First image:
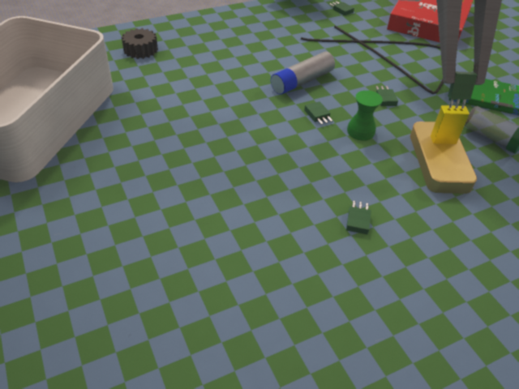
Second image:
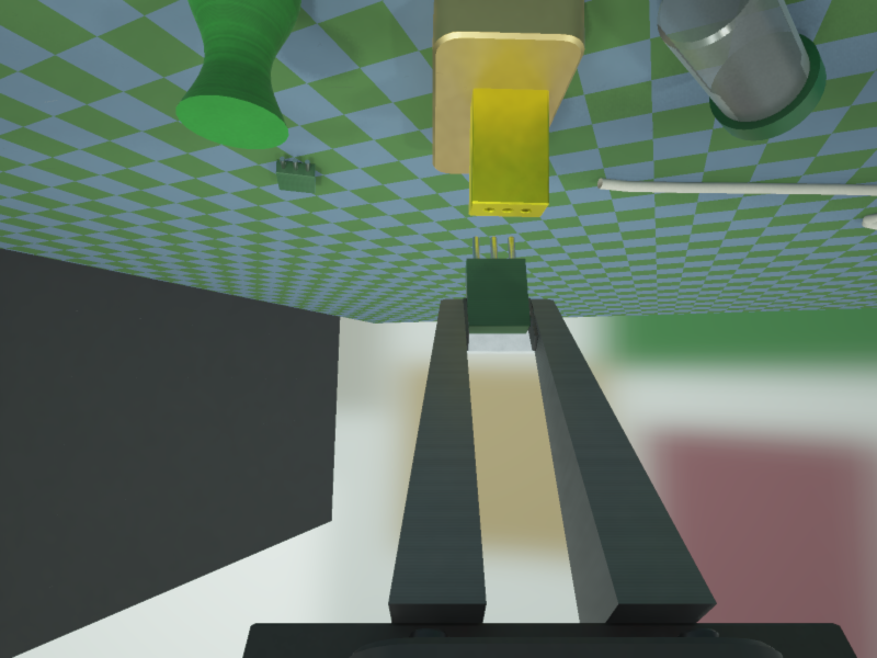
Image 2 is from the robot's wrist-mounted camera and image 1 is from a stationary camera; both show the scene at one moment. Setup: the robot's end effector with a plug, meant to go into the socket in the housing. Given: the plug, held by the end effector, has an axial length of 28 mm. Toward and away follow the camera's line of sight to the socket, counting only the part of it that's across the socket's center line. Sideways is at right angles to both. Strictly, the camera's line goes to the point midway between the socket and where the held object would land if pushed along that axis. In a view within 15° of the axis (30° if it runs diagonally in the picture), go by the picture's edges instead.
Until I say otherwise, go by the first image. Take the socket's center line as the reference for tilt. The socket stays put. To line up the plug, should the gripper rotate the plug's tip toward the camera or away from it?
Rotate the tip 15° away from the camera.

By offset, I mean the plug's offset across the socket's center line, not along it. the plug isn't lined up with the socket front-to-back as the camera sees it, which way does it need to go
back, away from the camera

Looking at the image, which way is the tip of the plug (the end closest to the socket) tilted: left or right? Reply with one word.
right

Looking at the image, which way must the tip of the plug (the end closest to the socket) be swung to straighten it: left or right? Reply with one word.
left

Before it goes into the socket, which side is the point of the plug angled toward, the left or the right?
It's angled toward the right.
